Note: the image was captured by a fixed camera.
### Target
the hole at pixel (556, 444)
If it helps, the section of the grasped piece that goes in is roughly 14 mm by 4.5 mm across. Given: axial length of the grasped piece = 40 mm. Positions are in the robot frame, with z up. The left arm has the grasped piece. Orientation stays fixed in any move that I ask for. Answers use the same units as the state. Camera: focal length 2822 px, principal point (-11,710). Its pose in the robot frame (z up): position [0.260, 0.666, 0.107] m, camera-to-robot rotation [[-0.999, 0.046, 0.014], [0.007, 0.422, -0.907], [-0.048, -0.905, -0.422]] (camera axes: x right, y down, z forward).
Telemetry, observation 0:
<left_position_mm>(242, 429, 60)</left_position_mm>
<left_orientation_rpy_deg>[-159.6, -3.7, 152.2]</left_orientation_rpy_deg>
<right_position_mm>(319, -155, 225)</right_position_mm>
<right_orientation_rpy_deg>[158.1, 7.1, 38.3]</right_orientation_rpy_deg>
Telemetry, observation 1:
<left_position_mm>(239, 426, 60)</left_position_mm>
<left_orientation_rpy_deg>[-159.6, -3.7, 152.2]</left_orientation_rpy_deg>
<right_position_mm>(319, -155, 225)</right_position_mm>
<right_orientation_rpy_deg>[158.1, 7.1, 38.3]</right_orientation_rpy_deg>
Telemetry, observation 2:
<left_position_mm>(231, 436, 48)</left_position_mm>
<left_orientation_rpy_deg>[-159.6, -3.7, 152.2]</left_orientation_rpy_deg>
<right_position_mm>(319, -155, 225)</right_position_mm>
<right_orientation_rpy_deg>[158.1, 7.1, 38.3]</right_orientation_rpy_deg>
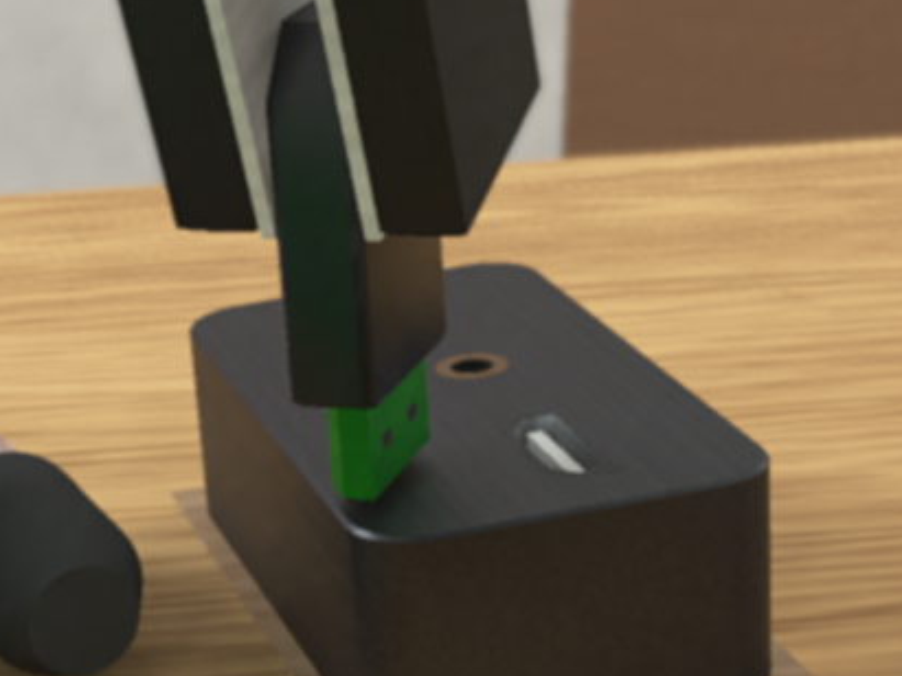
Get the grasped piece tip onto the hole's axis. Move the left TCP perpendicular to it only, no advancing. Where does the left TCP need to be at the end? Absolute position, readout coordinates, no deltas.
(215, 433, 49)

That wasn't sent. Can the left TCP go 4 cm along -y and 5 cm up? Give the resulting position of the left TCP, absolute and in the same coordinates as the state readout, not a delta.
(231, 396, 98)

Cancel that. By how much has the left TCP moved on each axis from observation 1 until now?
(-8, 10, -12)
